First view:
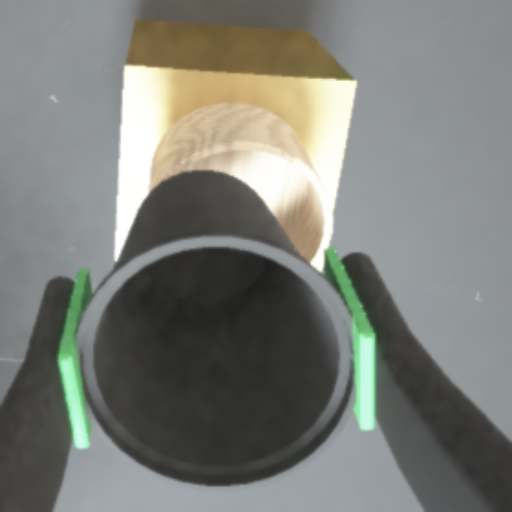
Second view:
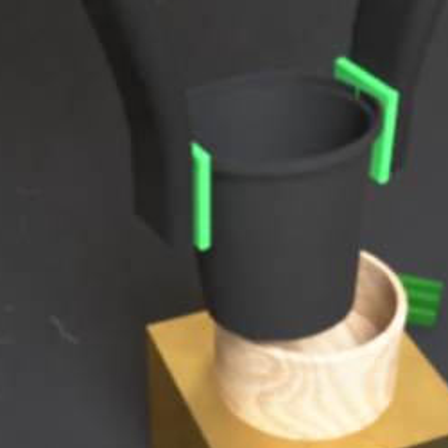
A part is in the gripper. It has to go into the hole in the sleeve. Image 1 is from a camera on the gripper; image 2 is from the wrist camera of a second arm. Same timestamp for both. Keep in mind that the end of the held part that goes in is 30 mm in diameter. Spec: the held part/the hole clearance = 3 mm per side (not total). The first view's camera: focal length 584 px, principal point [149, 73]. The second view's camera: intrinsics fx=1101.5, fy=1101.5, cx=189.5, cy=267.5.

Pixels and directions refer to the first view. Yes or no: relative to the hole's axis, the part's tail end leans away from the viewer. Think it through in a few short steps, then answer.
If it were straight, the part would be seen about 34° from end-on
It's seen about 27° from end-on
Its tail end leans 34 - 27 = 7° toward the viewer, so its leading end points away from the viewer
Answer: No

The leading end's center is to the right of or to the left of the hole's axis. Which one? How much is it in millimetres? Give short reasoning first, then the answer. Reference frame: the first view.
Leading end at [203, 238], hole at [239, 227]
Gap along the axis ≈ 2.7 mm
Pushed straight in, it lands at [202, 231]
Its miss has a component of 37.0 px to the left
Scale that way ≈ 4.74 px/mm
Offset = 37.0 / 4.74 = 7.8 mm
Answer: Left, 7.8 mm
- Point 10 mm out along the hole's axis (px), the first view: [245, 256]
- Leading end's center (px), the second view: [279, 297]
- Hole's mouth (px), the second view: [310, 294]
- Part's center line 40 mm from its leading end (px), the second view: [271, 114]
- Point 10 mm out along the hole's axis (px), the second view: [313, 256]
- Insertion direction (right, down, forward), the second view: [0.01, 0.79, 0.62]
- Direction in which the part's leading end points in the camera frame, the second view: [0.08, 0.85, 0.52]
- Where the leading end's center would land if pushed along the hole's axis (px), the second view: [278, 308]

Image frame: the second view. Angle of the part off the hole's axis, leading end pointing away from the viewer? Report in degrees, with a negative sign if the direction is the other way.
-6

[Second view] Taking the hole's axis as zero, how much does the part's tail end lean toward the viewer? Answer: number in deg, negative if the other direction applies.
-6
